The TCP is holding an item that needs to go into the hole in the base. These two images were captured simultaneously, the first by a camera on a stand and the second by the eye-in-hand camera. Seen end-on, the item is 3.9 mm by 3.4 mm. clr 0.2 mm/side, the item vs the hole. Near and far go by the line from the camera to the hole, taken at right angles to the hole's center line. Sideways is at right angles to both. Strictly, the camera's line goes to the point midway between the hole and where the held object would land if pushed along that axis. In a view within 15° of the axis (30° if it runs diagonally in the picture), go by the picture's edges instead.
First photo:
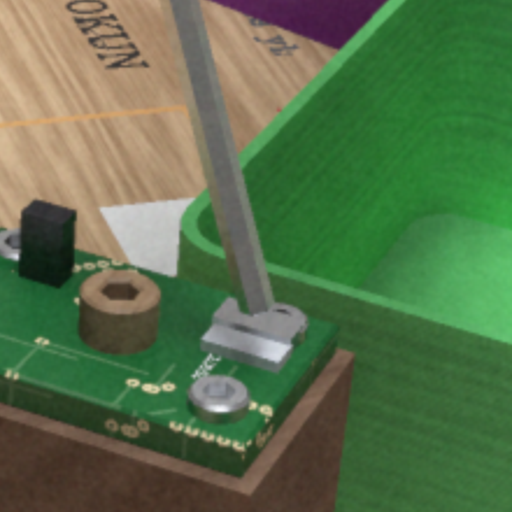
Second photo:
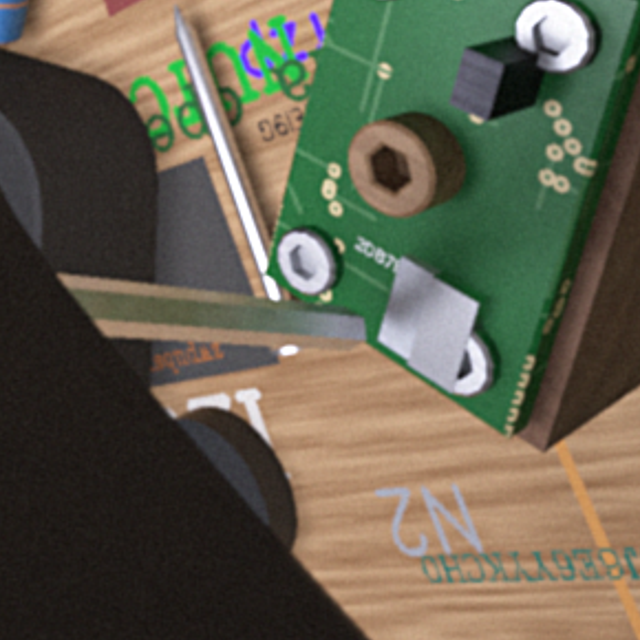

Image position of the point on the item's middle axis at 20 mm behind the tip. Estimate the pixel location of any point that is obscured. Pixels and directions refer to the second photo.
(240, 319)

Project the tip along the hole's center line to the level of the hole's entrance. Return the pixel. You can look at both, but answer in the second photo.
(359, 323)

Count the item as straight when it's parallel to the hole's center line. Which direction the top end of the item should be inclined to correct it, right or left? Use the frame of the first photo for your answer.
It should be inclined to the right.

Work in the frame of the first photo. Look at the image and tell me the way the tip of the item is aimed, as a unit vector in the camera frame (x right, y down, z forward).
[0.25, 0.84, 0.48]

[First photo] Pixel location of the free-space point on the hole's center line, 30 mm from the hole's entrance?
(136, 40)

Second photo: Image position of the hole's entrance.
(388, 169)

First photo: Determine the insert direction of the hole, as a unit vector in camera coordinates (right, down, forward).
[-0.06, 0.79, 0.61]

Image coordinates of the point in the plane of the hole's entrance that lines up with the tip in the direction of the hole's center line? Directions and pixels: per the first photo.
(256, 322)

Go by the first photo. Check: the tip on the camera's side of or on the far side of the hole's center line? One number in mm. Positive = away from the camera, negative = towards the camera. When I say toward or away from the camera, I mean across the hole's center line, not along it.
-5

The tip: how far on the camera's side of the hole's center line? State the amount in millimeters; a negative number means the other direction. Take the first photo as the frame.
5

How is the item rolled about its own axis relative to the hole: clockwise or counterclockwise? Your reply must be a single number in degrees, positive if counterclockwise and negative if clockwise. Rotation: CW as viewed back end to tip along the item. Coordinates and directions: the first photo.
1.5

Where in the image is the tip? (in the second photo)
(348, 328)

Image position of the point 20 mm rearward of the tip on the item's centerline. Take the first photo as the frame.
(214, 138)

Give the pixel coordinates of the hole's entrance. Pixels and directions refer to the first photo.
(120, 289)

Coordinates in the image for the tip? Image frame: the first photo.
(257, 309)

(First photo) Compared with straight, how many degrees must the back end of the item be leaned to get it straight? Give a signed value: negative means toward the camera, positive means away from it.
-7.2°

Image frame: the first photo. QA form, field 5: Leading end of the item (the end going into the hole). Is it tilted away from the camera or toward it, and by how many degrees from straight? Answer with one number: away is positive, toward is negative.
-7.2°

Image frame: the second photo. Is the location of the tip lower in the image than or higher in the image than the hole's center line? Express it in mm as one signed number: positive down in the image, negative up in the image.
11

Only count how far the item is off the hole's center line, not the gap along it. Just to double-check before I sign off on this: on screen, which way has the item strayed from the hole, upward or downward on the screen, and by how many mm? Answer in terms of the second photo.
Downward, 11 mm

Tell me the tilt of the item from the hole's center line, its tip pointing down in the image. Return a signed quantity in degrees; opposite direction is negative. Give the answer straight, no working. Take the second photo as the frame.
13.0

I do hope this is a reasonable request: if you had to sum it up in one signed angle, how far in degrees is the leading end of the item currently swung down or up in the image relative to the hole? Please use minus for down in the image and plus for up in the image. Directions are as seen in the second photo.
-13.0°
